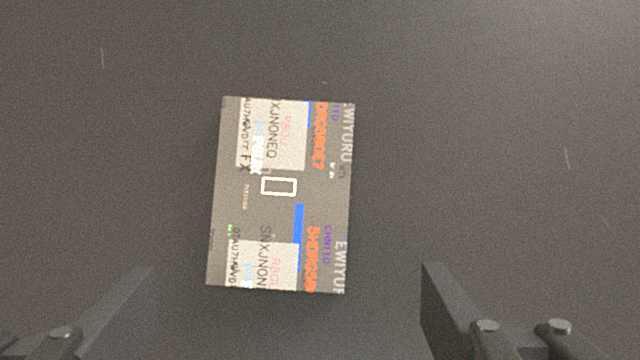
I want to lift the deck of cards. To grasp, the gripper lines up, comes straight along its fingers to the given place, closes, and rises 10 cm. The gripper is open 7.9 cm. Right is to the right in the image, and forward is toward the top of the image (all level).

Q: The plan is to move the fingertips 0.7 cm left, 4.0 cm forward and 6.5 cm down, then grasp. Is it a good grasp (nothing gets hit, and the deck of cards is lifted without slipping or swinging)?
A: Yes

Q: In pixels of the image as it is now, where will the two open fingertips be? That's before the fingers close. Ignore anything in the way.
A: (193, 187) and (373, 185)

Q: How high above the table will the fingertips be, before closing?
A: 1.1 cm

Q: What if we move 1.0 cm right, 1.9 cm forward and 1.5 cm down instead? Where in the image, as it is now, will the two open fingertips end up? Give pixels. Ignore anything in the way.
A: (203, 235) and (440, 231)

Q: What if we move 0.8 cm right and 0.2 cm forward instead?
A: (184, 290) and (448, 286)

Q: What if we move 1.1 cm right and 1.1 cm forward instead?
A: (193, 258) and (455, 254)
